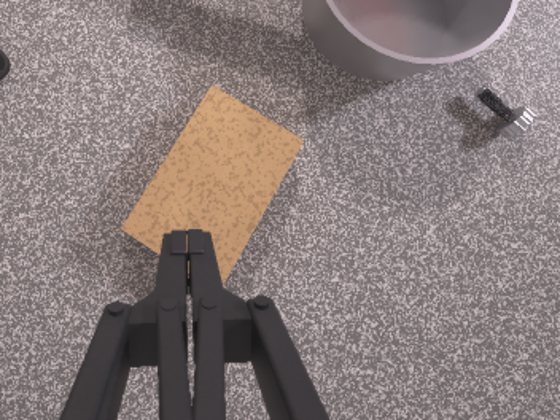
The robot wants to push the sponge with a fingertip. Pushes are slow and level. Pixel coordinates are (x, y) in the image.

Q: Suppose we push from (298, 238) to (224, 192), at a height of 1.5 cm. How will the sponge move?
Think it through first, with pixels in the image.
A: In the image, it goes mostly left.
The center of mass is at (213, 184).
The push's line passes through the center of mass.
Pushing left, through the center of mass, slides it with almost no turn.
Answer: It slides along with almost no turn.
